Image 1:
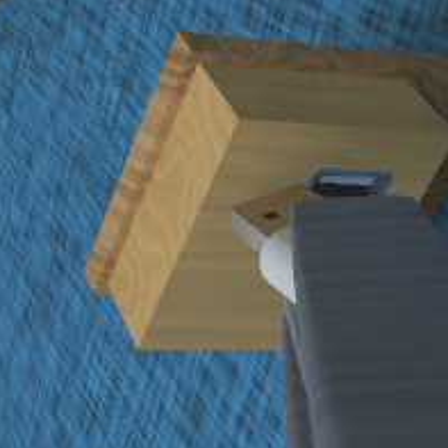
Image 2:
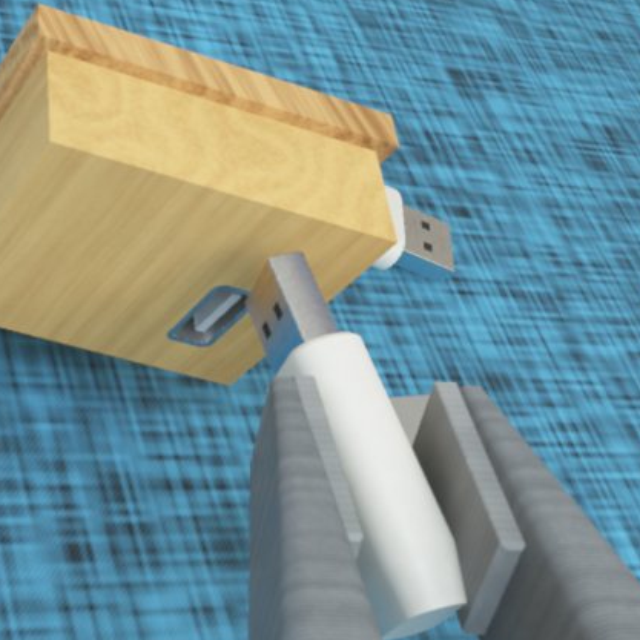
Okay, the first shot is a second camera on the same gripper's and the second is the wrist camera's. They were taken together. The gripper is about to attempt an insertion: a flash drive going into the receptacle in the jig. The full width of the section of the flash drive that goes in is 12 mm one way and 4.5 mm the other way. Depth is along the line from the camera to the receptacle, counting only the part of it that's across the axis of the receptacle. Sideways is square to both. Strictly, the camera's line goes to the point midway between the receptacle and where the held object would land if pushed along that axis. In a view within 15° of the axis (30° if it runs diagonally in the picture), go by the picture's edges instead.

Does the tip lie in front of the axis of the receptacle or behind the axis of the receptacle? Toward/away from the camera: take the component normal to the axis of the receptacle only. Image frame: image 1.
In front

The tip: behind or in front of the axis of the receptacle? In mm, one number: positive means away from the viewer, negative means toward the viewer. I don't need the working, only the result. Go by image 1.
-10.8

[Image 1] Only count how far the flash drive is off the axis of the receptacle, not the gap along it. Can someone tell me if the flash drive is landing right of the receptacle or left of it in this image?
It's landing left of it.

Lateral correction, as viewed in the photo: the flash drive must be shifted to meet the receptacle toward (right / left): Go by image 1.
Right

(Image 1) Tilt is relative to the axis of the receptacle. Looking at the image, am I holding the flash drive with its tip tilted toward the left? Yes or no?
Yes

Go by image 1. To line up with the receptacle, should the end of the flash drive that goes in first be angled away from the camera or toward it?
toward

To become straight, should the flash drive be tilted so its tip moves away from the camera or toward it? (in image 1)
It should be tilted so its tip moves toward the camera.

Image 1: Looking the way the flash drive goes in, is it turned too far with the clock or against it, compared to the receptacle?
Against it

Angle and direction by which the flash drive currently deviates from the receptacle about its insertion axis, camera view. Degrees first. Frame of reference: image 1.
20° counterclockwise

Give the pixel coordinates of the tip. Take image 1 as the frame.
(266, 207)

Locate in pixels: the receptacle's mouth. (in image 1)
(347, 188)

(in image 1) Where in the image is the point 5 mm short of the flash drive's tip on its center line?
(285, 221)

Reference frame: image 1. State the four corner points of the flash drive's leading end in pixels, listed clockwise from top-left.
(229, 206), (300, 182), (303, 209), (232, 233)

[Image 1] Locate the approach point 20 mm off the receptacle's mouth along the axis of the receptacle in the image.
(420, 281)

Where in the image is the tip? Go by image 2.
(272, 276)

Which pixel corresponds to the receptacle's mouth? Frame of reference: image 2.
(212, 317)

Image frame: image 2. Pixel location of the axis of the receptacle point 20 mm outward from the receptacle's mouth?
(229, 452)

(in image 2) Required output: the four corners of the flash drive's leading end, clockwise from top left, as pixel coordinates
(267, 256), (302, 249), (276, 294), (243, 301)

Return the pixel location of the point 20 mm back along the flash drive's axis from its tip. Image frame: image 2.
(337, 427)

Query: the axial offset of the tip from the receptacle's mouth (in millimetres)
3.7

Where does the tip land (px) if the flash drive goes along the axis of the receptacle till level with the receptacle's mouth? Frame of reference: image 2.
(268, 251)

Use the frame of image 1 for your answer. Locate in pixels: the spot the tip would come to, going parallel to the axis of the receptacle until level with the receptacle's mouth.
(255, 191)
